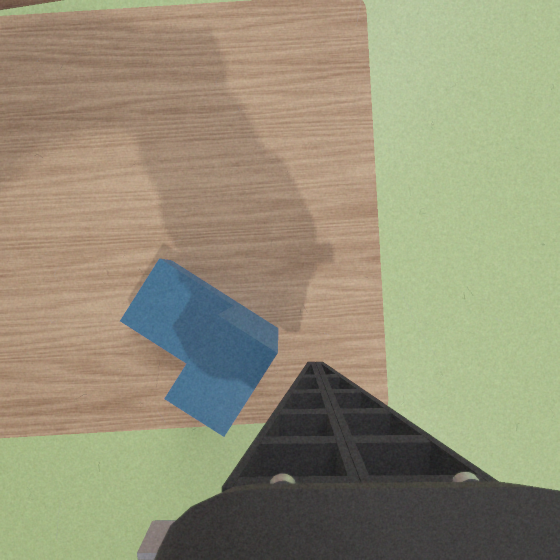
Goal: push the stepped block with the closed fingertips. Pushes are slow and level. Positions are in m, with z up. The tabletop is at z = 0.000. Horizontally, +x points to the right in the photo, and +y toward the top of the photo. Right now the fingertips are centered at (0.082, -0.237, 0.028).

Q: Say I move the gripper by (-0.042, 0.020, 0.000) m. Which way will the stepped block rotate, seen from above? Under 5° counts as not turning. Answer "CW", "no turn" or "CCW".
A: CCW
